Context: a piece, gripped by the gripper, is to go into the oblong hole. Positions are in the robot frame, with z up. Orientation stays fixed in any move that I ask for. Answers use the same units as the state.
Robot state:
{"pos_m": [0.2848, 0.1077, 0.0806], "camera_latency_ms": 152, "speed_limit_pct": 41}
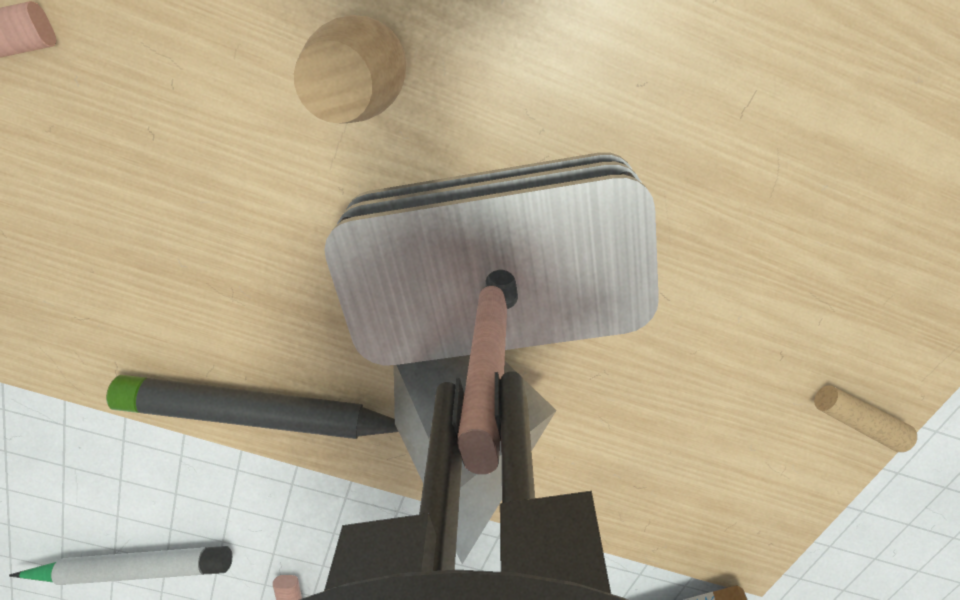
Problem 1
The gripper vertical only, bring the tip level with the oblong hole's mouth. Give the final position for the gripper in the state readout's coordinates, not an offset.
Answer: [0.2848, 0.1077, 0.0791]
